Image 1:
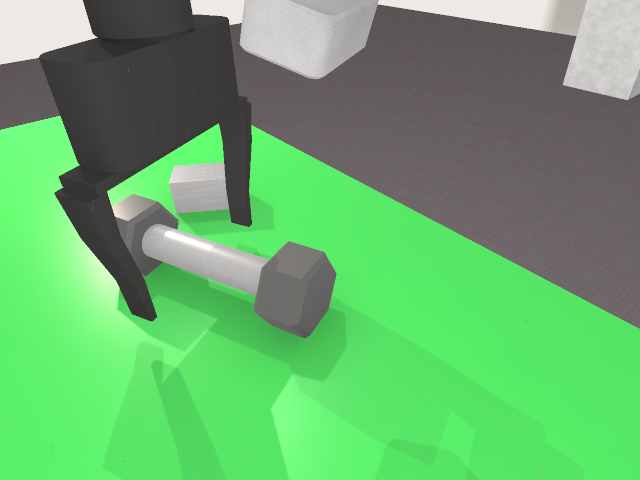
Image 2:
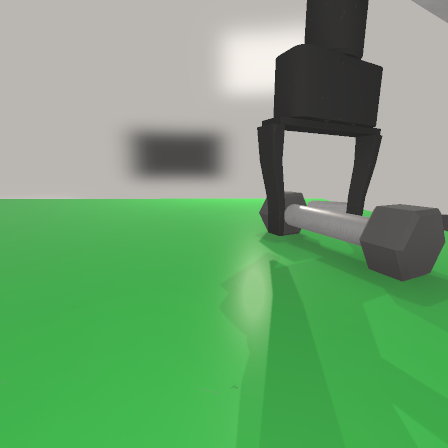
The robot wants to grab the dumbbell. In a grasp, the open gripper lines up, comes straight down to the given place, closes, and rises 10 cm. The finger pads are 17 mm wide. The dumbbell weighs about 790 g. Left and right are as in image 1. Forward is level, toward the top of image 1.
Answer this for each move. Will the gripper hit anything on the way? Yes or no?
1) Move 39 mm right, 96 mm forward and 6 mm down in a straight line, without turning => Yes
